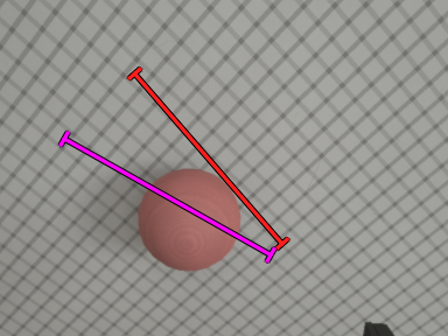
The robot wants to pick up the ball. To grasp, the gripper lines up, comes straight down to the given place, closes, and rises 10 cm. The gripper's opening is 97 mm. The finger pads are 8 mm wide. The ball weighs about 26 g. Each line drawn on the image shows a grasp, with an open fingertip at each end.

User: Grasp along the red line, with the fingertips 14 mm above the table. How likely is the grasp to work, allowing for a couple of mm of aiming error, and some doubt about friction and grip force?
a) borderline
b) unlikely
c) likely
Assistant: b
